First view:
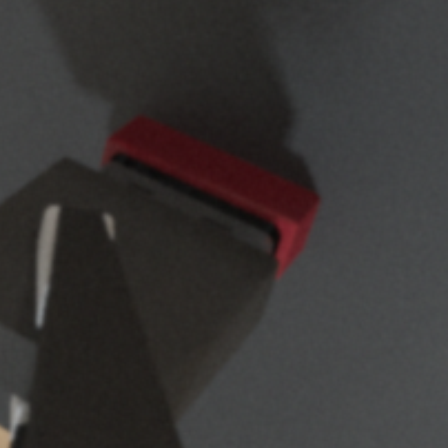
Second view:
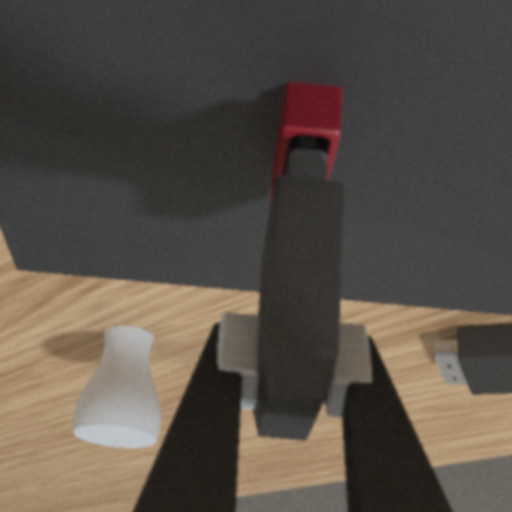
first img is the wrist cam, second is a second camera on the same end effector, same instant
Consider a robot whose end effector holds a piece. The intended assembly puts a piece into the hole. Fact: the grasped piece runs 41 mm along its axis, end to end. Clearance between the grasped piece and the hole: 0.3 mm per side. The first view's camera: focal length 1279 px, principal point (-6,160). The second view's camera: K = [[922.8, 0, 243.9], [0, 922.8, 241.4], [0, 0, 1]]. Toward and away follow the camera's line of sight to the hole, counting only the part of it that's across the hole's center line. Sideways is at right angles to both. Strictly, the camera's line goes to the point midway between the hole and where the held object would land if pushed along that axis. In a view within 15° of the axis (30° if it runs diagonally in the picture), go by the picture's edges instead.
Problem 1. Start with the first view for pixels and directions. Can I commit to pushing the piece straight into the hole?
Yes. It's lined up and straight, so slide it straight in.
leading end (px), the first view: (182,215)
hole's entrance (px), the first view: (190,207)
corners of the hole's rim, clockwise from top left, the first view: (112,147), (286,228), (271,270), (102,188)
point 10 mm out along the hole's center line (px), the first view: (157,238)
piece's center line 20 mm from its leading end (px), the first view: (111,282)
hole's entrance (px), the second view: (302,175)
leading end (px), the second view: (301,188)
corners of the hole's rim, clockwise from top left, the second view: (290,132), (332,136), (313,212), (276,209)
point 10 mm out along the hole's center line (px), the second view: (299,226)
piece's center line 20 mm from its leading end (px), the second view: (295,294)
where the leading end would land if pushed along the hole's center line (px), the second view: (302,175)
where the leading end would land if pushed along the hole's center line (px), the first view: (191,207)
